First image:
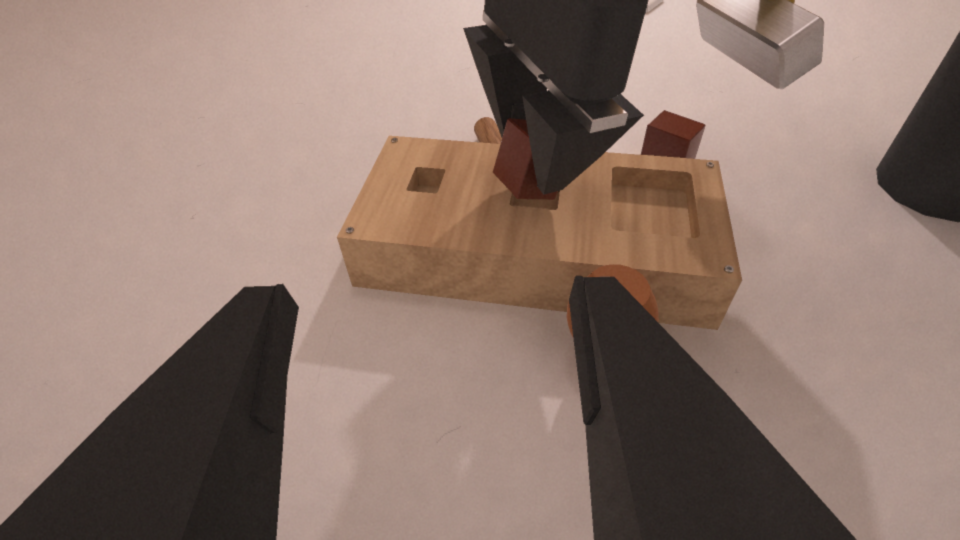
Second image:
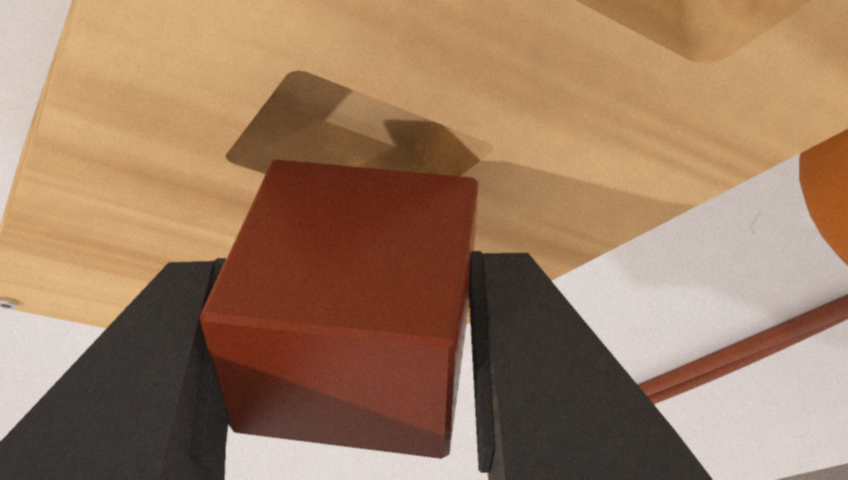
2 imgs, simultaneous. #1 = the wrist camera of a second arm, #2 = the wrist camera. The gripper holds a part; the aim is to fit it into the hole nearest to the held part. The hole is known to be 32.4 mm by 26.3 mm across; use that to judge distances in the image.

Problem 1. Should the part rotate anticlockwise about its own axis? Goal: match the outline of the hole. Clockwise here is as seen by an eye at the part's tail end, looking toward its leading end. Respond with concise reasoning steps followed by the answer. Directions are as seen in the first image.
Across its leading end, its midline runs from (504, 185) to (540, 187)
Matched to the hole, that would run from (502, 180) to (543, 192)
So it's rolled about 33° anticlockwise
=> No
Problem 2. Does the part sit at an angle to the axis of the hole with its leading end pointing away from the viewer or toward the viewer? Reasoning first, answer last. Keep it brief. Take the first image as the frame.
If it were straight, the part would be seen about 52° from end-on
It's seen about 68° from end-on
Its tail end leans 68 - 52 = 16° away from the viewer, so its leading end points toward the viewer
=> Toward
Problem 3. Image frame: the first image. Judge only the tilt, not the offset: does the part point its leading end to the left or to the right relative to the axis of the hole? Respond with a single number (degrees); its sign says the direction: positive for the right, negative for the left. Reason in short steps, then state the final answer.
Leading end at (522, 186)
10 mm back along its center line: (528, 169)
If it were straight, that would be at (523, 171)
The difference has a component of 4.7 px to the right
At about 1.89 px/mm, that's 4.7 / 1.89 = 2.5 mm
Its tail end leans asin(2.5 / 10) = 14° that way, so its leading end points to the left
=> -14
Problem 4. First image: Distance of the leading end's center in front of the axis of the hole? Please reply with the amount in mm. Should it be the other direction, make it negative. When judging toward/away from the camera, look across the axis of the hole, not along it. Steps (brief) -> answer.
The first image: leading end at (522, 186), hole at (536, 189)
The second image: leading end at (376, 228), hole at (357, 153)
Let g be the gap along the axis, d the offset away from the first image's camera, and s the offset to the right in the first image
s ≈ -7.5 mm
In the first image it looks 1.3 mm out along the axis: 0.78 g + 0.63 d + 0.01 s = 1.3
In the second image it looks 3.7 mm across the axis (right is positive): -0.93 d + 0.36 s = 3.7
Solving: g = 7.3 mm, d = -6.9 mm
=> 6.9
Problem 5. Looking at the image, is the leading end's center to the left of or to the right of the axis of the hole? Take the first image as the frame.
Left
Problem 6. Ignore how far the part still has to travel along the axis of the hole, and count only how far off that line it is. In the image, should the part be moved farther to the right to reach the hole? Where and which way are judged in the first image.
Yes
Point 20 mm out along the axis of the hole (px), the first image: (538, 159)
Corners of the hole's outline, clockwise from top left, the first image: (516, 170), (562, 173), (557, 210), (509, 205)
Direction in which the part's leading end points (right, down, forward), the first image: [-0.25, 0.81, 0.53]
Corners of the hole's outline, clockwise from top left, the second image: (292, 66), (498, 146), (405, 218), (221, 160)
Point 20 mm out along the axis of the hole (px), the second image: (349, 276)
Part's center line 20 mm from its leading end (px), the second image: (350, 324)
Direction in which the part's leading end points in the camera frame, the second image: [0.14, -0.67, 0.73]
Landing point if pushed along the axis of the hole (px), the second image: (378, 187)
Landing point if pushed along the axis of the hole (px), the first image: (522, 196)
